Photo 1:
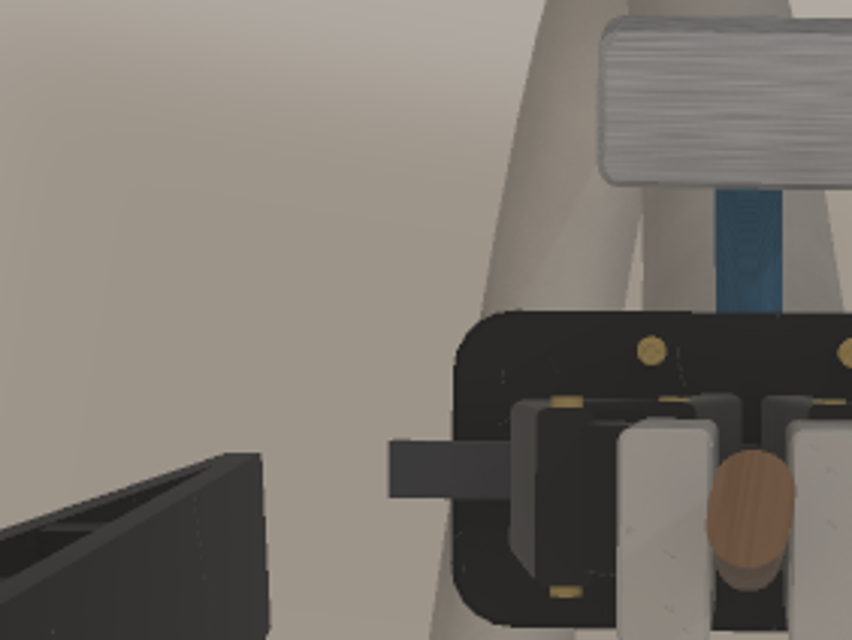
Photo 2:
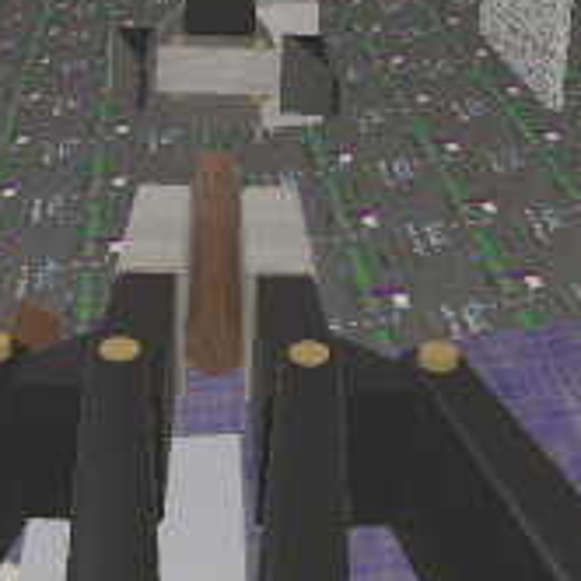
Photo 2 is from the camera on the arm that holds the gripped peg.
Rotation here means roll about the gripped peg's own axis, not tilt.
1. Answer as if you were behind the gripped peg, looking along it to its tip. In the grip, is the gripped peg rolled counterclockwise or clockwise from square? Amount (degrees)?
8° counterclockwise
